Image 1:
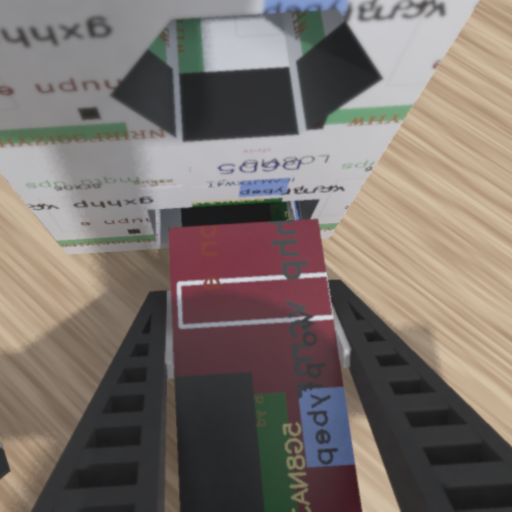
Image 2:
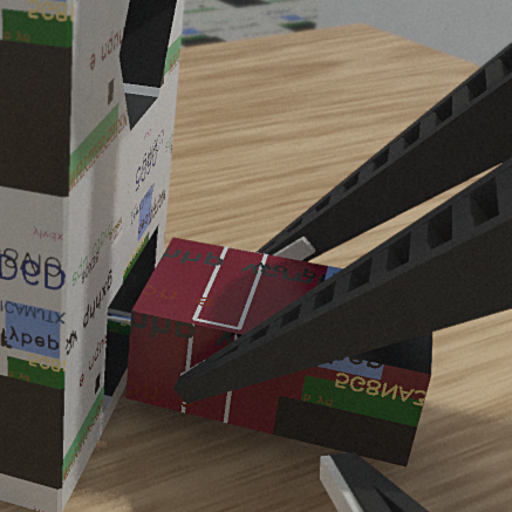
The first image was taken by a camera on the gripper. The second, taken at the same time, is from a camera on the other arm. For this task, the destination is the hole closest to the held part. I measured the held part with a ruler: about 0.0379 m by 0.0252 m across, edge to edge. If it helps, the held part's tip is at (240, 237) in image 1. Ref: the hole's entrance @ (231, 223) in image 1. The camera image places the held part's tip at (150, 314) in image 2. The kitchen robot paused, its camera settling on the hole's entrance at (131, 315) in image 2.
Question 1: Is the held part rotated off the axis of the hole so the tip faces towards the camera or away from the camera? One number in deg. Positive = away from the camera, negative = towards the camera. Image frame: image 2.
0.0
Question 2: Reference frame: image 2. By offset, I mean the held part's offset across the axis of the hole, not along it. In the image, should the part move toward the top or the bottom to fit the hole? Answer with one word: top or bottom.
bottom
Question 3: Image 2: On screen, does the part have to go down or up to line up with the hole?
Down
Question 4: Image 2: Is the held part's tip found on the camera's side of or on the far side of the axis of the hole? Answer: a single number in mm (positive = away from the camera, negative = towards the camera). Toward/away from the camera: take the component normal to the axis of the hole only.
1.8
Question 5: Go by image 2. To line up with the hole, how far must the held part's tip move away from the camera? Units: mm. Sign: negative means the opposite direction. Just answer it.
-1.8
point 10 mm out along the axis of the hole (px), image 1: (234, 259)
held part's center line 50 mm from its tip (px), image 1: (260, 443)
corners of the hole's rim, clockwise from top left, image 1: (147, 209), (320, 198), (303, 234), (156, 243)
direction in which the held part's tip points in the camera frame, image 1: [-0.06, -0.90, 0.42]
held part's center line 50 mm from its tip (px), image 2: (356, 358)
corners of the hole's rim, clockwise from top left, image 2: (158, 223), (150, 321), (102, 415), (107, 307)
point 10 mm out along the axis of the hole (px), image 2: (170, 323)
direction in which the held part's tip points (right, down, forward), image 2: [-0.93, -0.19, 0.31]
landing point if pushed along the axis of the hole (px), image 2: (134, 311)
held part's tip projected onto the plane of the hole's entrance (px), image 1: (239, 222)
